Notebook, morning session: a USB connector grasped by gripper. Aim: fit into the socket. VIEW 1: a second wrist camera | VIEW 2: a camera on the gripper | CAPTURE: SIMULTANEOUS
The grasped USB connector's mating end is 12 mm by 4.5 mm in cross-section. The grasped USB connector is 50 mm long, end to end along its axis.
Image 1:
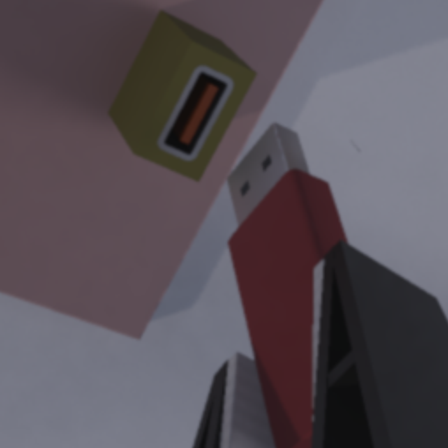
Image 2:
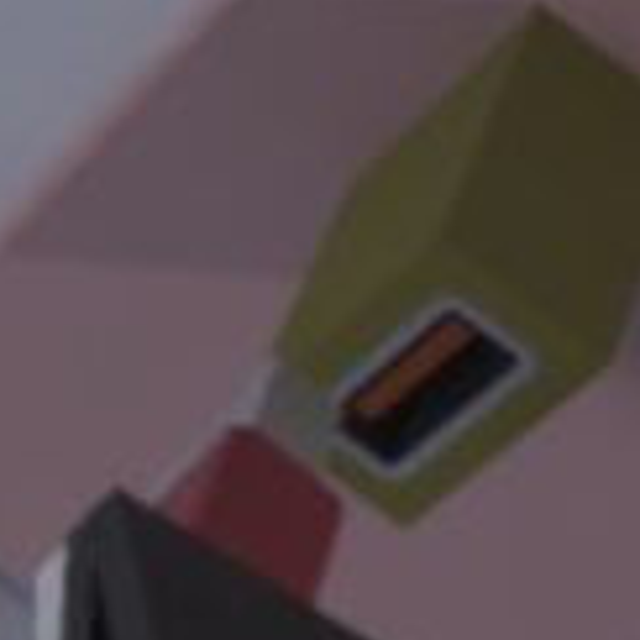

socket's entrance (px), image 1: [195, 113]
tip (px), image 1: [261, 155]
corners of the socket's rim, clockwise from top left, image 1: [200, 70], [228, 83], [190, 155], [162, 143]
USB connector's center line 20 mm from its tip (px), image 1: [288, 252]
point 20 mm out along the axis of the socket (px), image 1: [233, 159]
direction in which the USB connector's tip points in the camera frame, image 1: [-0.21, -0.71, 0.67]
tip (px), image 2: [237, 458]
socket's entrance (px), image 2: [420, 390]
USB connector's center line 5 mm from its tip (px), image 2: [219, 501]
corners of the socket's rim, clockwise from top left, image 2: [320, 418], [450, 305], [524, 360], [391, 469]
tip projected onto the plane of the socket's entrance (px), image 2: [304, 313]
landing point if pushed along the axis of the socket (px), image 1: [239, 130]
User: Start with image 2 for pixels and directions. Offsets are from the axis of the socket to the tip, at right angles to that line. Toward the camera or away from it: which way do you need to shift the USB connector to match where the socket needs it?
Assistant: Away
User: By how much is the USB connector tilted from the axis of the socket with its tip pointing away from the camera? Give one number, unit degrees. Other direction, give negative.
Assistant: 20.9
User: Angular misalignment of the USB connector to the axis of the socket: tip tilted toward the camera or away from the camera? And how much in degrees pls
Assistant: 20.9 deg away
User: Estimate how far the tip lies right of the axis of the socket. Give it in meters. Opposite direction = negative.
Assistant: -0.0072
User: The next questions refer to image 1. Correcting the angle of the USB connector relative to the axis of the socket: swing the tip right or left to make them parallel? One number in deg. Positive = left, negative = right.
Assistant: 6.6
